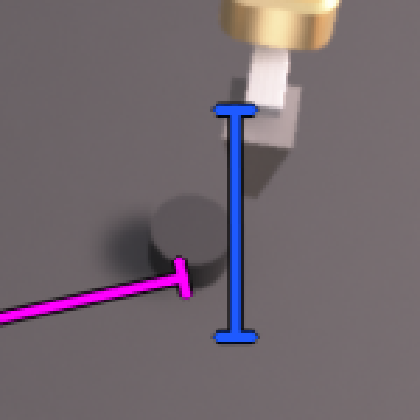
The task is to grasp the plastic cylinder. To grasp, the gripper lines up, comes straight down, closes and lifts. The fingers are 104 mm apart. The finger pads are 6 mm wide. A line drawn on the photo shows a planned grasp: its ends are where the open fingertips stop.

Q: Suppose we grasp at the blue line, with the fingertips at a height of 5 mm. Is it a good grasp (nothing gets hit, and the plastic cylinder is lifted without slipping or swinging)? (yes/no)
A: no
